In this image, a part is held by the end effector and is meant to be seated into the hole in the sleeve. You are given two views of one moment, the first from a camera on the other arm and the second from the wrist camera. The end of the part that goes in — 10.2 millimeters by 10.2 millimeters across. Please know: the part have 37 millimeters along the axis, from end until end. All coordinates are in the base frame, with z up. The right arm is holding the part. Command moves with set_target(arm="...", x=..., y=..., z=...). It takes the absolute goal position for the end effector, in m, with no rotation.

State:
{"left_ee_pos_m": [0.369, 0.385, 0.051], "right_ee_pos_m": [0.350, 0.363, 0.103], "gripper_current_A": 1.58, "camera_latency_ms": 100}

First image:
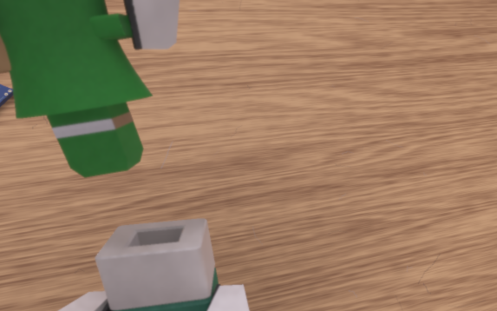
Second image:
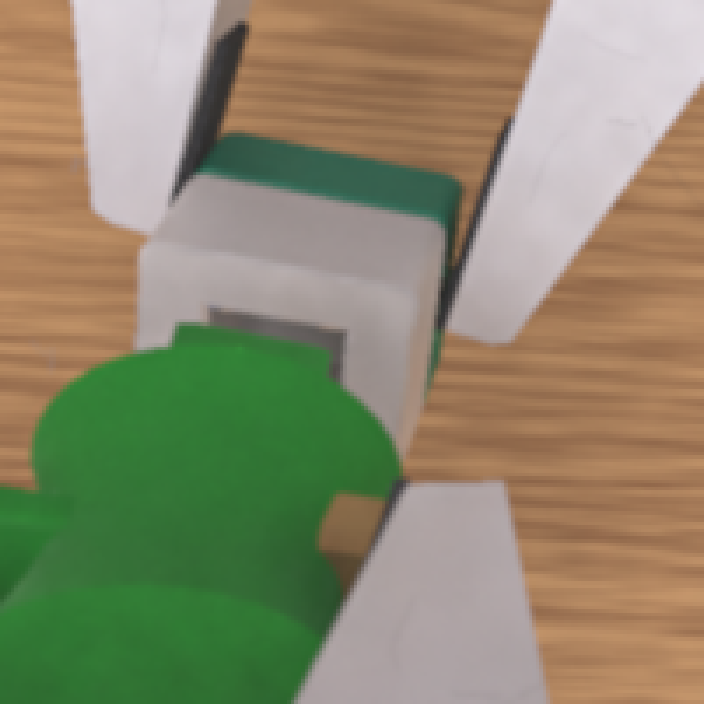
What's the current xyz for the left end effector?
[0.369, 0.385, 0.051]
